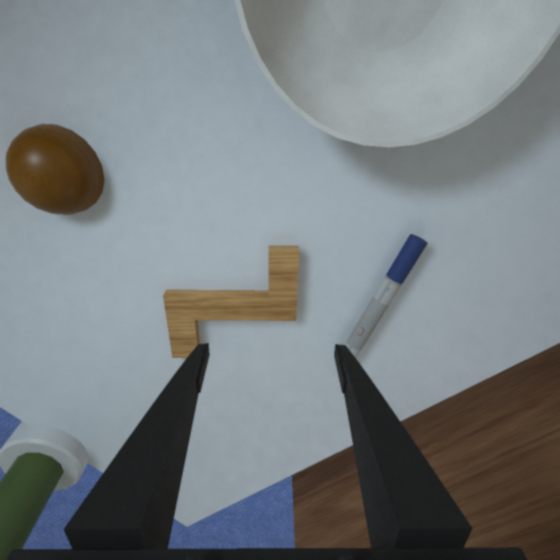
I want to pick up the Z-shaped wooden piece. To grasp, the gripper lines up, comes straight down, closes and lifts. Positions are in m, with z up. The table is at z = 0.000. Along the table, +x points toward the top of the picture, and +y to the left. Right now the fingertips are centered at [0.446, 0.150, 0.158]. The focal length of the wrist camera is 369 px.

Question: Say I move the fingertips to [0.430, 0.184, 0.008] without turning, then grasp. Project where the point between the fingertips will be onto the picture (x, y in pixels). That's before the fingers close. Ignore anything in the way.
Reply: [232, 251]

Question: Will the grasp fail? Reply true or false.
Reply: true

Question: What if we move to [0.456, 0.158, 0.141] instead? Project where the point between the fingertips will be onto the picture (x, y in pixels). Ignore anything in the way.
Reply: [255, 308]

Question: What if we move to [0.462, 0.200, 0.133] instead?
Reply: [170, 290]

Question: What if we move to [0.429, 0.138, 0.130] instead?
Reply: [293, 341]

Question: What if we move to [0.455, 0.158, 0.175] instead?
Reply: [251, 355]
